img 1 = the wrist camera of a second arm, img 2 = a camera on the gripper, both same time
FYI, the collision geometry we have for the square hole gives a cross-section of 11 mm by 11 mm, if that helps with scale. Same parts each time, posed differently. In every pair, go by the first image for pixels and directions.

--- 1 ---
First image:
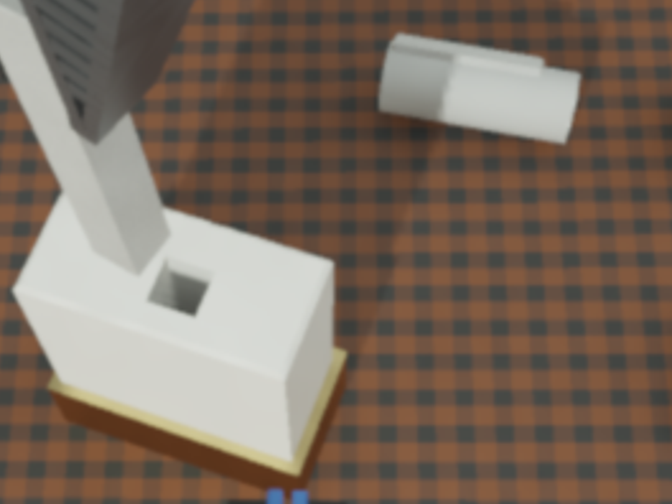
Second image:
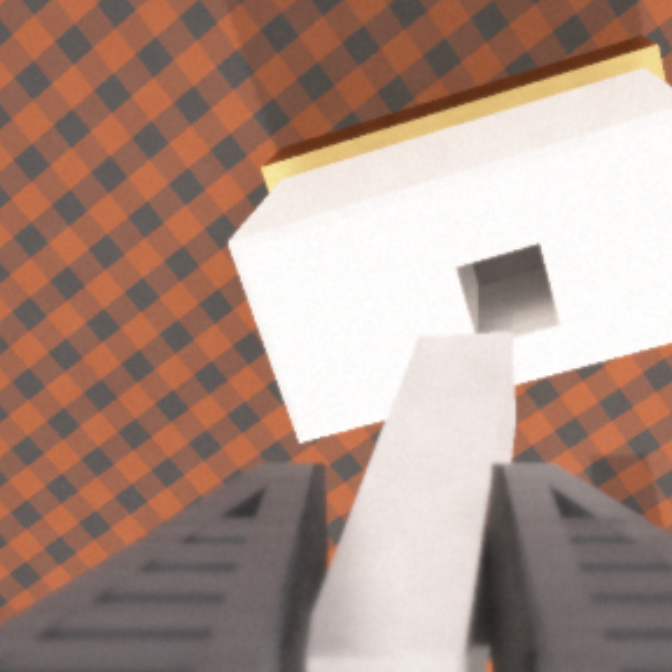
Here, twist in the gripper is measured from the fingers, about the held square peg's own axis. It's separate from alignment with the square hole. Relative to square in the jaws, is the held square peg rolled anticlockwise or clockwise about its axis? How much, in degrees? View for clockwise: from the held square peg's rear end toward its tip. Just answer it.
Anticlockwise, 4 degrees

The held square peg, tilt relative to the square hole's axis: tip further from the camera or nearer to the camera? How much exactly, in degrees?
Nearer, 2 degrees
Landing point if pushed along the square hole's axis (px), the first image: [147, 290]
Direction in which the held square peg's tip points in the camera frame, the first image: [0.09, 0.36, 0.93]

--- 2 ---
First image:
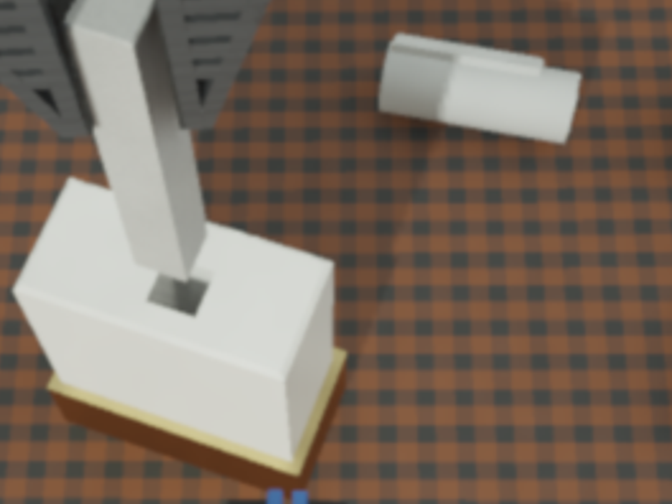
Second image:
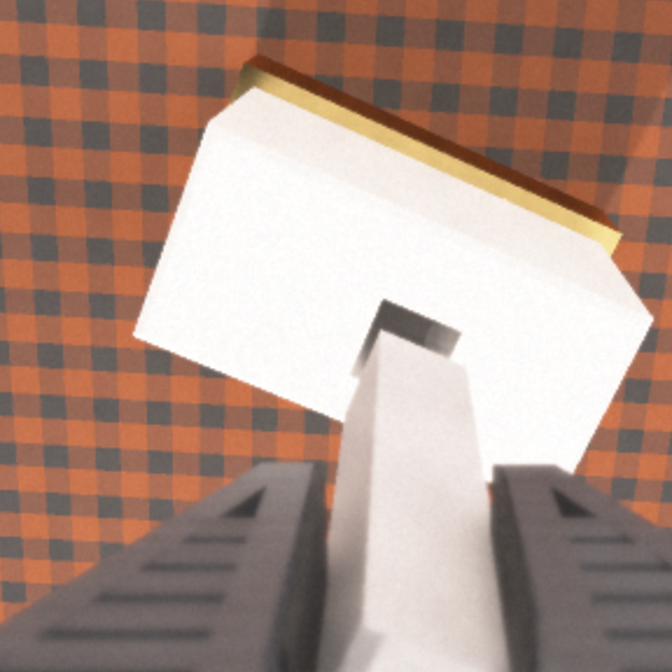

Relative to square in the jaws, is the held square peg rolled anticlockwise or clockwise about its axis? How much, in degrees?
Clockwise, 24 degrees

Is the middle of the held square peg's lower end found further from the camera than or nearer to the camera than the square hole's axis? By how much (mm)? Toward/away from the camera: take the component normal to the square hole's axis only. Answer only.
Further, 0.1 mm

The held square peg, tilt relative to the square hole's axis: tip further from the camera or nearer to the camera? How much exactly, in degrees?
0 degrees
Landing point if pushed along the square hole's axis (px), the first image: [180, 286]
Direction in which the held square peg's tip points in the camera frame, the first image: [0.03, 0.34, 0.94]

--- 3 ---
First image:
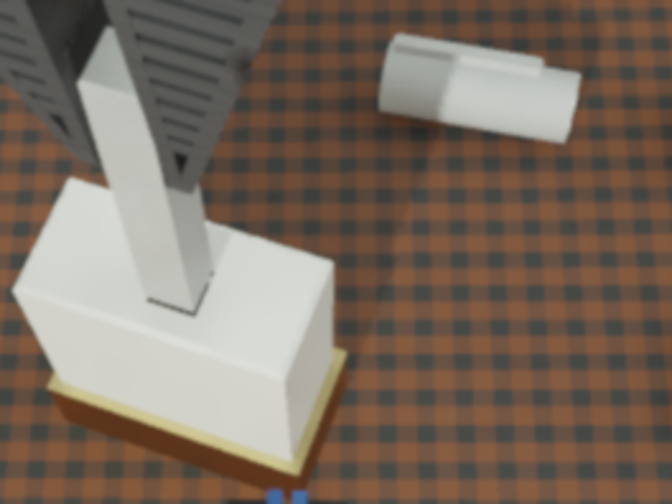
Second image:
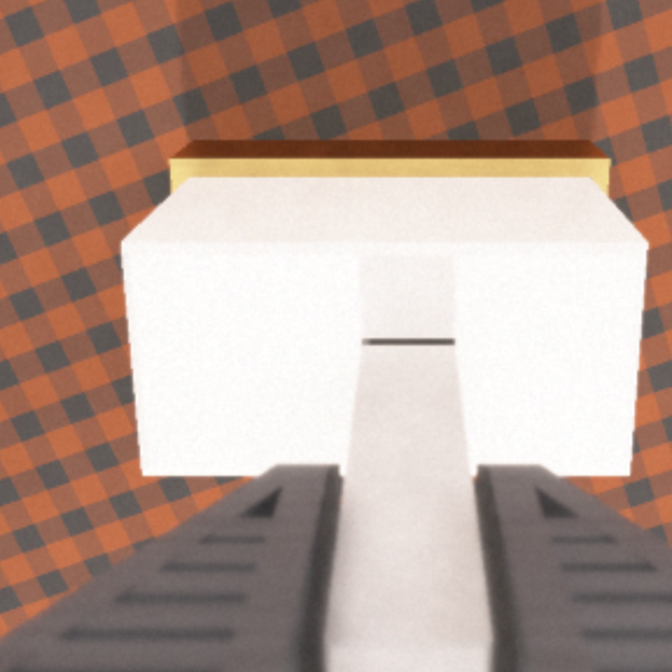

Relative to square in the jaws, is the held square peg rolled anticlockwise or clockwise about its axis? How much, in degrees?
0 degrees

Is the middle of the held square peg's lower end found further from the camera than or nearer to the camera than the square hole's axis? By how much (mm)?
0.0 mm

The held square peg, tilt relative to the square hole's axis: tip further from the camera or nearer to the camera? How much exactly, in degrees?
0 degrees
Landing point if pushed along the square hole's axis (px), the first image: [180, 286]
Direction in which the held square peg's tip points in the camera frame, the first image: [0.03, 0.34, 0.94]
